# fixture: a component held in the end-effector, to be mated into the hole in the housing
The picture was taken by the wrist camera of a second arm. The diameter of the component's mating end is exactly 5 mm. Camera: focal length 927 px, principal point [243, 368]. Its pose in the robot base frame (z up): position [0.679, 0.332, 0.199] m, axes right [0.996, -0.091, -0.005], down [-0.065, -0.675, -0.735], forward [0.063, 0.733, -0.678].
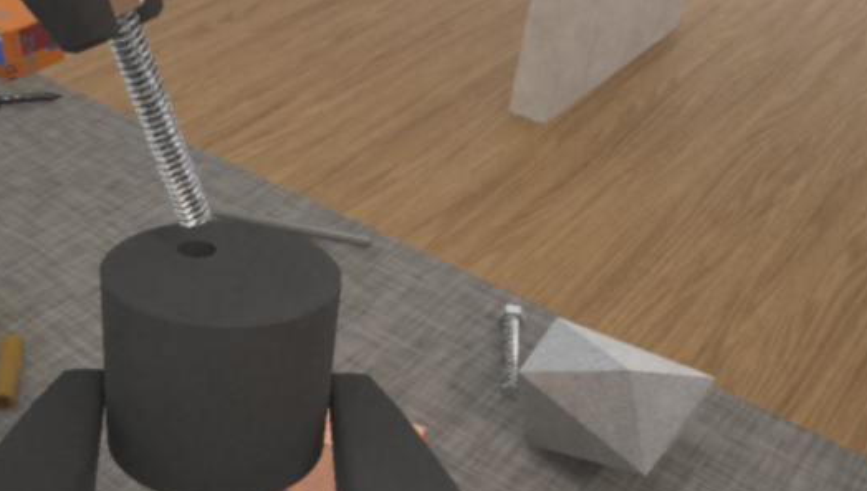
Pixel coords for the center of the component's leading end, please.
[195, 218]

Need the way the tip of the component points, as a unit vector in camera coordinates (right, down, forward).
[0.27, 0.70, 0.66]

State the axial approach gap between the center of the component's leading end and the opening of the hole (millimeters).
5 mm

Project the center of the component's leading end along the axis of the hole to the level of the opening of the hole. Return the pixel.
[195, 249]

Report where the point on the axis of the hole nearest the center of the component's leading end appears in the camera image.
[196, 218]

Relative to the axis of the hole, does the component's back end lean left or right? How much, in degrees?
Left, 19°

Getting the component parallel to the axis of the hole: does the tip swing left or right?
Left

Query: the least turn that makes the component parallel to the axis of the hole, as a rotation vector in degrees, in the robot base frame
[-10, 19, -3]

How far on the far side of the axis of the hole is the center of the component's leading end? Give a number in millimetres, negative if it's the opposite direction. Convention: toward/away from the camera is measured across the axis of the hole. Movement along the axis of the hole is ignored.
0

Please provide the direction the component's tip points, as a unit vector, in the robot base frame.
[0.27, -0.01, -0.96]

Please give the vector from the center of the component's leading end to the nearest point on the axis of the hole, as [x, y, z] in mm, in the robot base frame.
[0.2, 0.3, -0.1]

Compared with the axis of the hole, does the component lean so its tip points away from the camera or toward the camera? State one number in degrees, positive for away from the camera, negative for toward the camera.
+11

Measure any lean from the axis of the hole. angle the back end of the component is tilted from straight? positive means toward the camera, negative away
+11°

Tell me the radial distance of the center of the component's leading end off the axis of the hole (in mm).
0 mm
